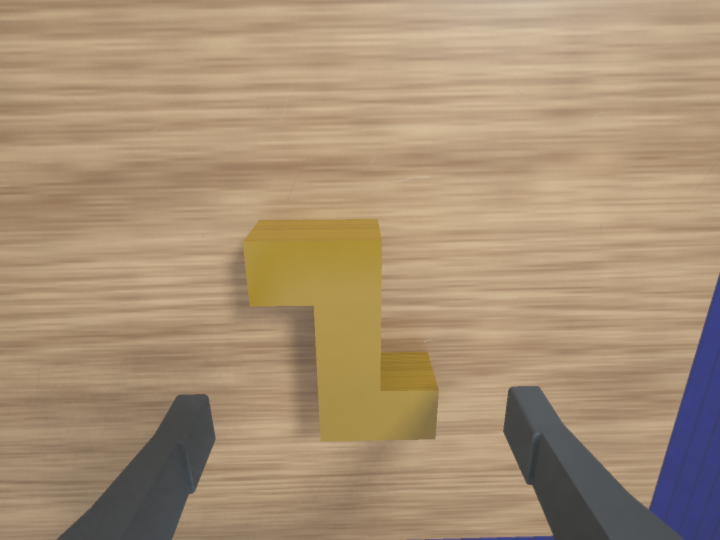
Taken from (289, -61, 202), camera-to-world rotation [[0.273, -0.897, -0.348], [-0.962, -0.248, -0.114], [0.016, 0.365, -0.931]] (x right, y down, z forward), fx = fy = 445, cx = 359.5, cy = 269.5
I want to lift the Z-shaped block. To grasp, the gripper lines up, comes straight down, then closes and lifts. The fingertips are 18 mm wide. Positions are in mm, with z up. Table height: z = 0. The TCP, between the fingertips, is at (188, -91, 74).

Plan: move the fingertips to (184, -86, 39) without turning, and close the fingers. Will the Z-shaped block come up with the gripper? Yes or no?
No
